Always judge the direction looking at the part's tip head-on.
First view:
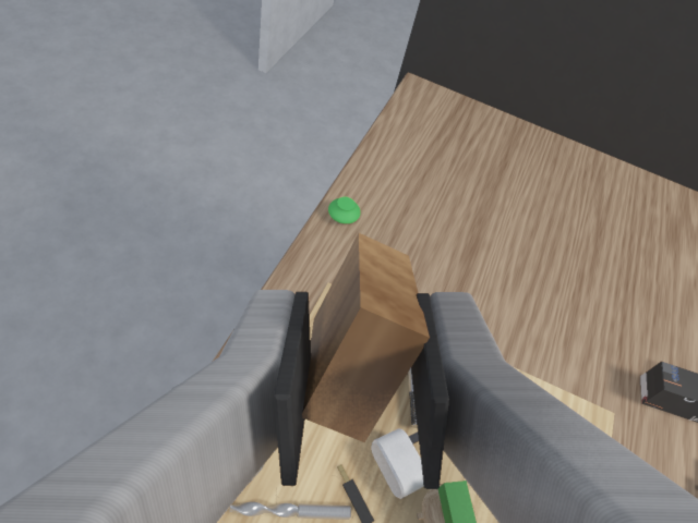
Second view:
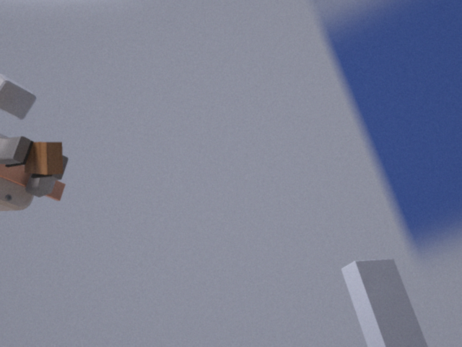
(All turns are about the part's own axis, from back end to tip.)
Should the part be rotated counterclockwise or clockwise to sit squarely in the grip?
Clockwise
